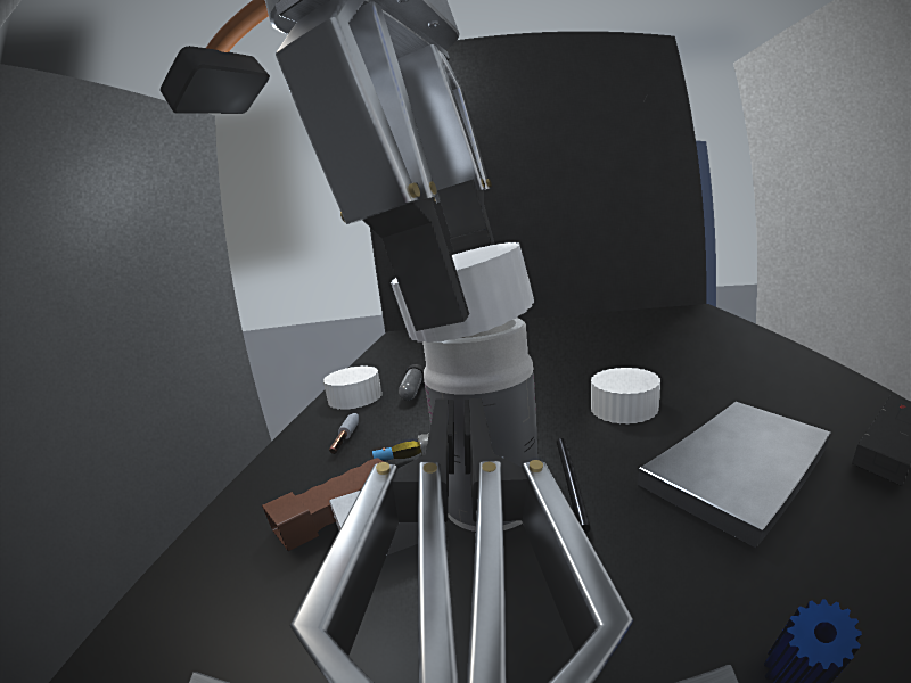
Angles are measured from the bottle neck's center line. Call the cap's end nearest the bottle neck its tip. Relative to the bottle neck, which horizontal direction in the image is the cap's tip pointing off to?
Right
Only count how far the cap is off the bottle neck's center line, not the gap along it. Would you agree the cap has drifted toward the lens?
Yes
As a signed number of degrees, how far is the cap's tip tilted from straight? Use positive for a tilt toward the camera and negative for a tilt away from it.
-4°
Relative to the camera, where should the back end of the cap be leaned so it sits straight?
Away from the camera
